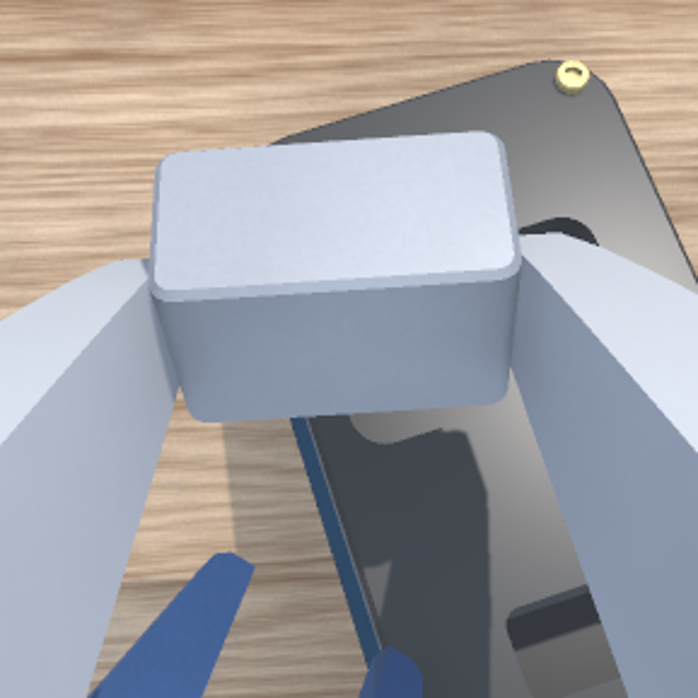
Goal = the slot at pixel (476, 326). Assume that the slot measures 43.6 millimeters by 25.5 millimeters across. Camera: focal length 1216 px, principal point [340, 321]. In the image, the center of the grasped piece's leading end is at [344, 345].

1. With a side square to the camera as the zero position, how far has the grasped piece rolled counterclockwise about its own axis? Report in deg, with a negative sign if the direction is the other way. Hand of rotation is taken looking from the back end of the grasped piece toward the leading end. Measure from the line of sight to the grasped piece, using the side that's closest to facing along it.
-2.4
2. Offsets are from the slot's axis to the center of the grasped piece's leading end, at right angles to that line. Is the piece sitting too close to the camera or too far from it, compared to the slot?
Too close
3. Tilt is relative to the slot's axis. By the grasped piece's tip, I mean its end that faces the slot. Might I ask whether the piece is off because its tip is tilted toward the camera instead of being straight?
Yes
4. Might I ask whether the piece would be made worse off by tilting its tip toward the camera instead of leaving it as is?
Yes
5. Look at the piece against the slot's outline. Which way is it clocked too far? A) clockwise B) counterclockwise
A
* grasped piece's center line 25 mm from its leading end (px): [332, 218]
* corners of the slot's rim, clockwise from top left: [308, 294], [582, 208], [648, 360], [361, 453]
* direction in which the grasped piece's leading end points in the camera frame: [0.06, 0.56, 0.83]
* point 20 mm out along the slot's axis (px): [486, 275]
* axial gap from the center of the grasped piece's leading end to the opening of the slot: 25.9 mm
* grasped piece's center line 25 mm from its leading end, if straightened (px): [336, 268]
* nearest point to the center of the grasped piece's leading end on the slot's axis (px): [489, 258]
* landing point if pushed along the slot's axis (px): [351, 403]
